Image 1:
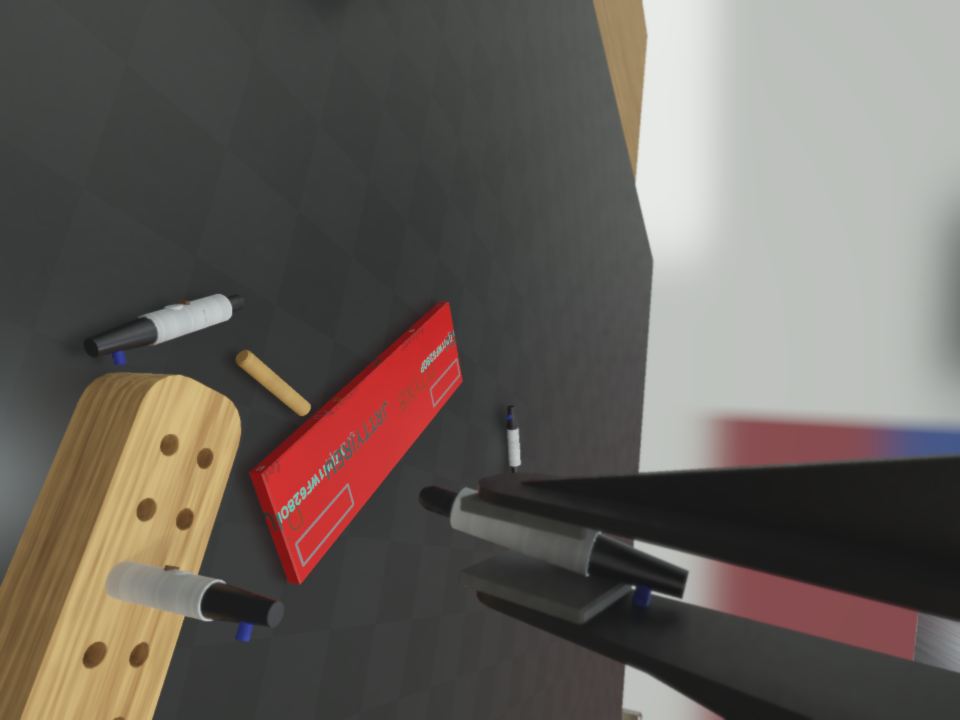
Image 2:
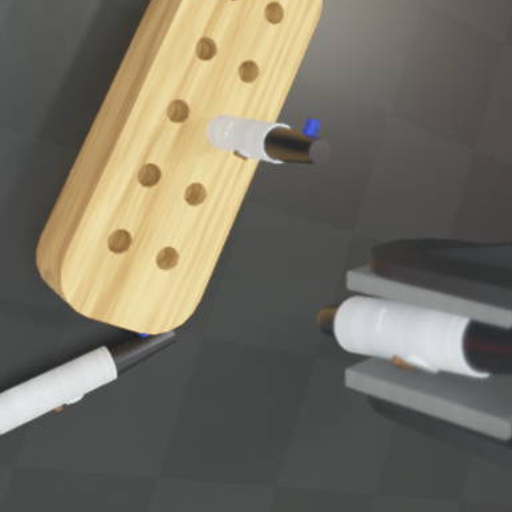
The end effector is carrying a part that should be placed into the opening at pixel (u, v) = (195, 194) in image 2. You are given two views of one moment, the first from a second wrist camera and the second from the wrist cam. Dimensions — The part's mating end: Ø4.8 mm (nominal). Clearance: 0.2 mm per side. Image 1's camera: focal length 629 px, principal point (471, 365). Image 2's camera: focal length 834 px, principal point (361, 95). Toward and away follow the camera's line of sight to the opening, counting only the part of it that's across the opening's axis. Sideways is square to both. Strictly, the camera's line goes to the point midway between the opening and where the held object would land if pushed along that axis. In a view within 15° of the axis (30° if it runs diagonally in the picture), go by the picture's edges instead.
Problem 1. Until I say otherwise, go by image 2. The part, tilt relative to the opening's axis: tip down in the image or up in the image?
Down

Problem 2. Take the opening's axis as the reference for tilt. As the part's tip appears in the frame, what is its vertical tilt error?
Tip tilted down

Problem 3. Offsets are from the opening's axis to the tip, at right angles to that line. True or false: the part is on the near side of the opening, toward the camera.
True

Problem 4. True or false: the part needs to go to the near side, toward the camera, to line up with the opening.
False

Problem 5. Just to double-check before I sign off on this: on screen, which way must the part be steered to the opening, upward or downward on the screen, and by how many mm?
Upward, 11.1 mm

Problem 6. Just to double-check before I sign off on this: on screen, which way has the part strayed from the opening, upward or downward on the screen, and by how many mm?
Downward, 11.1 mm
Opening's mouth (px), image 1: (147, 509)
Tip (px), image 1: (422, 495)
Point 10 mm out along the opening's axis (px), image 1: (180, 515)
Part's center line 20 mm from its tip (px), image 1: (517, 527)
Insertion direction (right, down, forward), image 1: [-0.92, -0.03, 0.39]
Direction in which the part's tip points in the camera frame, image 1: [-0.89, -0.21, 0.40]
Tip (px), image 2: (325, 319)
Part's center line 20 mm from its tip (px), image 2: (408, 331)
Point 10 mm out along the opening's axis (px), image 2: (214, 201)
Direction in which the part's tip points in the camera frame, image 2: [-0.59, 0.13, 0.80]
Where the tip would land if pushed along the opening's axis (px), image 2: (164, 237)
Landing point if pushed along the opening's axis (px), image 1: (172, 464)
